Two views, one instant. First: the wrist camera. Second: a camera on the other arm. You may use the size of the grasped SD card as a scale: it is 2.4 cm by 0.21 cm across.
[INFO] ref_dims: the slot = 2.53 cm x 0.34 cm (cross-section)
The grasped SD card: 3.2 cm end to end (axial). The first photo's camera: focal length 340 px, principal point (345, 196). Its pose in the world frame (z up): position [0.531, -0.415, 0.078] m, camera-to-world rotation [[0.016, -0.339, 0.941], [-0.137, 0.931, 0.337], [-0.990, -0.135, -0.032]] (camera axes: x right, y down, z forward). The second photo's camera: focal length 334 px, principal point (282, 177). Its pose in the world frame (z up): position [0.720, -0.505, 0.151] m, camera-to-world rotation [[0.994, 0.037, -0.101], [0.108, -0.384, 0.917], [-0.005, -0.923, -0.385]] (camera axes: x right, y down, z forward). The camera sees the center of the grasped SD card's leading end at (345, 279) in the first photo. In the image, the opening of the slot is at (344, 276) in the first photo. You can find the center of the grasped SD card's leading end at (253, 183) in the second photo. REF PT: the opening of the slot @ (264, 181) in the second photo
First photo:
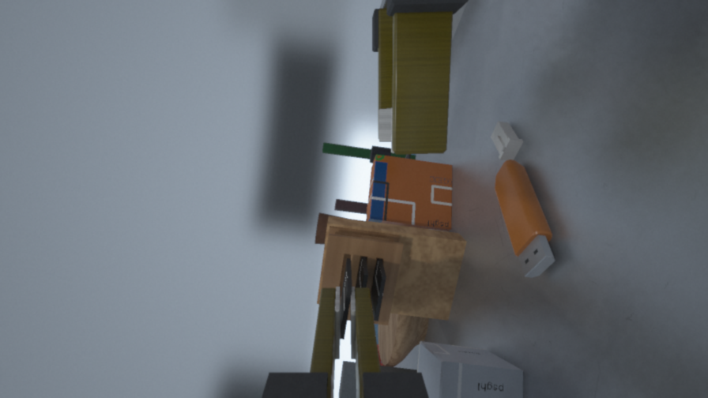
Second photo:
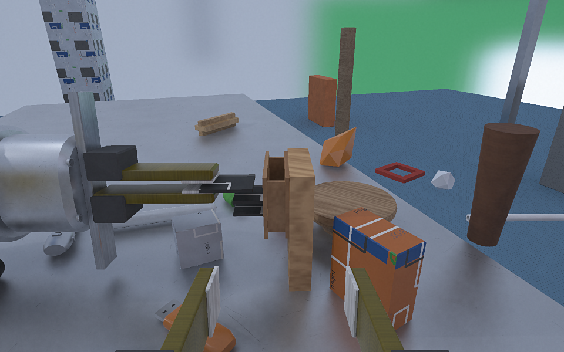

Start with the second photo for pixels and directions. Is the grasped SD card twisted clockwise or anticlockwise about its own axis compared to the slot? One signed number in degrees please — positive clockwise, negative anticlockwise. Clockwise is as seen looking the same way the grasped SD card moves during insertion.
0
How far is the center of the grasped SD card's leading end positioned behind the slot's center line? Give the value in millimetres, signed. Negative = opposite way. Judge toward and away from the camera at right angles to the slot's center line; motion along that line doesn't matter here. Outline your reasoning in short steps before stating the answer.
The second photo: leading end at (253, 183), slot at (264, 181)
The first photo: leading end at (345, 279), slot at (344, 276)
Let g be the gap along the axis, d the offset away from the second photo's camera, and s the offset downward in the second photo
s ≈ 0.8 mm
In the second photo it looks 6.6 mm out along the axis: 1.0 g - 0.05 d = 6.6
In the first photo it looks 1.6 mm out along the axis: 0.45 g + 0.86 d - 0.24 s = 1.6
Solving: g = 6.5 mm, d = -1.3 mm
Final answer: -1.3
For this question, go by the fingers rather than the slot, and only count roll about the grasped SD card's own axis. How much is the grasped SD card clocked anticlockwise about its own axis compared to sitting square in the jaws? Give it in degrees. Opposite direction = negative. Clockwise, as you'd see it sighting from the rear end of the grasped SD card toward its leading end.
-8
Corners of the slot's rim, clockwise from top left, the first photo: (344, 254), (351, 255), (344, 298), (338, 297)
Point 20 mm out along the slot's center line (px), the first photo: (344, 295)
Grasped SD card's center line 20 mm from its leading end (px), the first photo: (345, 300)
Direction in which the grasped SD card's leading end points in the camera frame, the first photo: [0.00, -0.23, 0.97]
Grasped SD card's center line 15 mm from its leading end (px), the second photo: (230, 183)
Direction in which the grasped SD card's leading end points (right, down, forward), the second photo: [1.00, -0.01, 0.00]
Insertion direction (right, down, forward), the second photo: [1.00, -0.01, 0.00]
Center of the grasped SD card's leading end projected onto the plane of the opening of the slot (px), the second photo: (264, 183)
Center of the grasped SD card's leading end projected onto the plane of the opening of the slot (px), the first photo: (345, 274)
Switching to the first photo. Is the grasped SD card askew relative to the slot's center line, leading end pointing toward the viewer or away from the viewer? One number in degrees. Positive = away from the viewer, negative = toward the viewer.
0
